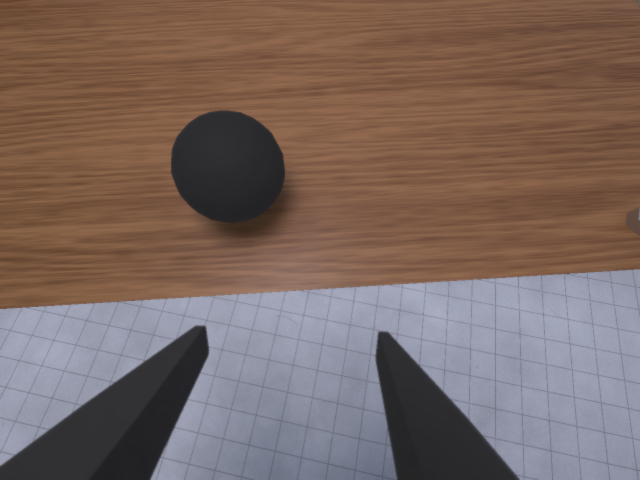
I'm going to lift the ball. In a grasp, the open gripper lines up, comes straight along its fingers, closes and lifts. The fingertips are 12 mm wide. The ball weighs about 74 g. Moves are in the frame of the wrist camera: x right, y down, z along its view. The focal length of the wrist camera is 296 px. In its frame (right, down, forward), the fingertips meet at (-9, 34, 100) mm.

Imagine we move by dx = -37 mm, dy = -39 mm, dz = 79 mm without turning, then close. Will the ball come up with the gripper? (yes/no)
no

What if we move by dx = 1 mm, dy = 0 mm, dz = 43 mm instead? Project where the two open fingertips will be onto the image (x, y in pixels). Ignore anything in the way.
(242, 309) and (360, 312)

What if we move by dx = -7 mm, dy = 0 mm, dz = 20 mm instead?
(208, 322) and (348, 326)

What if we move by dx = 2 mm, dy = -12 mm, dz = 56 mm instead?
(252, 281) and (360, 284)

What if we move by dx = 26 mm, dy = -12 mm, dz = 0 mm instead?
(286, 302) and (455, 308)

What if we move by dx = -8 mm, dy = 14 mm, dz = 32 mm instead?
(217, 346) and (344, 350)
